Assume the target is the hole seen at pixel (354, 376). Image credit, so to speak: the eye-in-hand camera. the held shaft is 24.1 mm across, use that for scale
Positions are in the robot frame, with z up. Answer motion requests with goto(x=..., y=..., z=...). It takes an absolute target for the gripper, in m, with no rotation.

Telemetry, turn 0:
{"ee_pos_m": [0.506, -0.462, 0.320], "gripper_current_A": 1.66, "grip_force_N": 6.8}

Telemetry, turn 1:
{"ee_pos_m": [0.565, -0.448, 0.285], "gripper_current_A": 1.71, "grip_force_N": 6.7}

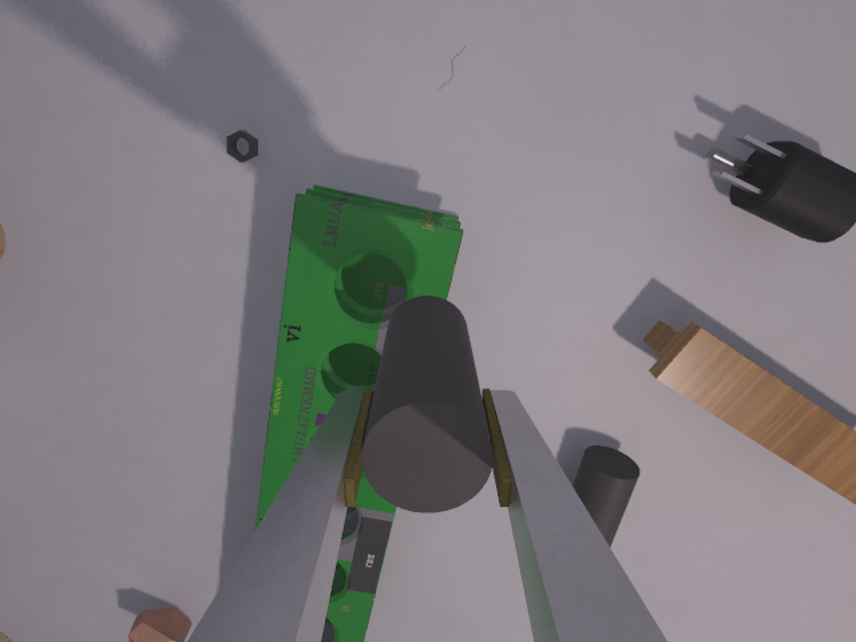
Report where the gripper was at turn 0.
[0.506, -0.462, 0.320]
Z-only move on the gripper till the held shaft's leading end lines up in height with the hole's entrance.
goto(x=0.565, y=-0.448, z=0.257)
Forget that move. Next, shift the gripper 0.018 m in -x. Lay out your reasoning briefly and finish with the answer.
Now at [0.565, -0.448, 0.285]
Move by [-0.018, 0.000, 0.000]
x: 0.565 - 0.018 = 0.547
y: -0.448 + 0.000 = -0.448
z: 0.285 + 0.000 = 0.285
Answer: goto(x=0.547, y=-0.448, z=0.285)
